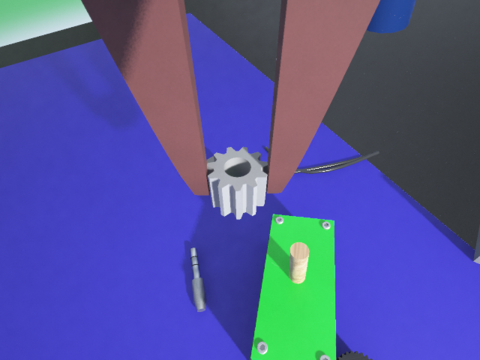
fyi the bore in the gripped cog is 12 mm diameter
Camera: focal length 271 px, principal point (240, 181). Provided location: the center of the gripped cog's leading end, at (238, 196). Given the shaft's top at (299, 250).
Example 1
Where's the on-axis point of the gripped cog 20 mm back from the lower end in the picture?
(237, 167)
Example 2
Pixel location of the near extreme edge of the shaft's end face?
(300, 259)
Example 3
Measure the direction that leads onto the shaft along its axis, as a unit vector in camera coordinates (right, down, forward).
[0.12, 0.65, 0.75]
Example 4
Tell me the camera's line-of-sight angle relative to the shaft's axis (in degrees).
27°
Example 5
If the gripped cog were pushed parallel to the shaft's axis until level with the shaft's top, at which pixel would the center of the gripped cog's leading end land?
(244, 228)
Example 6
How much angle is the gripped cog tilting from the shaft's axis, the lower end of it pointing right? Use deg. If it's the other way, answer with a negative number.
-6
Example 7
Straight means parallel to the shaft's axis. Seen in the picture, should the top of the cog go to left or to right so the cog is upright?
left
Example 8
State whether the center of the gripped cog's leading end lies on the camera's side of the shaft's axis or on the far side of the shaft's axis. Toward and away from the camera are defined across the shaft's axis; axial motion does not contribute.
Far side
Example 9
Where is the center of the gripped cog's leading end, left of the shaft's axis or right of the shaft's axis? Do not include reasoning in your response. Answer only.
Left
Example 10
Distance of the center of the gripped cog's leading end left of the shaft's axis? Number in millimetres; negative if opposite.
+29
